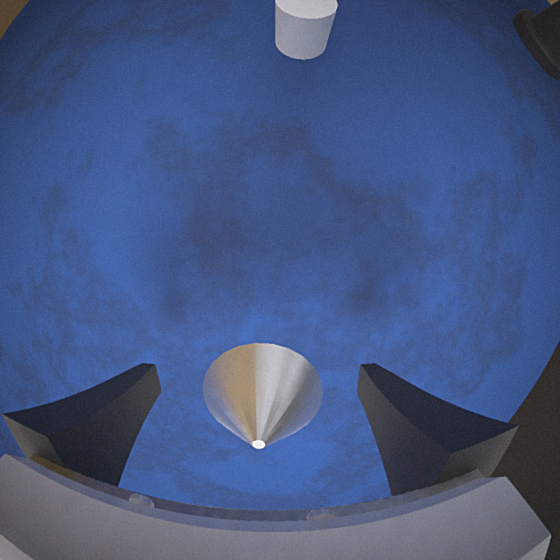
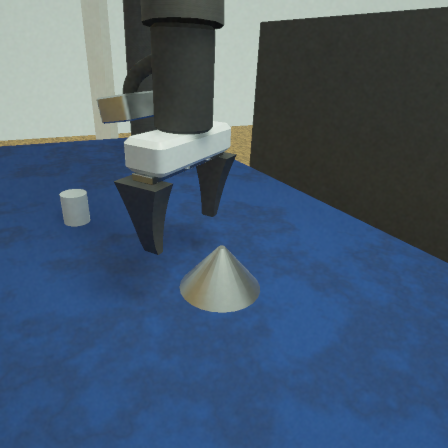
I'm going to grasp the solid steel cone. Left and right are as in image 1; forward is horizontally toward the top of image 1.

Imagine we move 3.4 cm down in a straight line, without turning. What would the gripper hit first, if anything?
Nothing
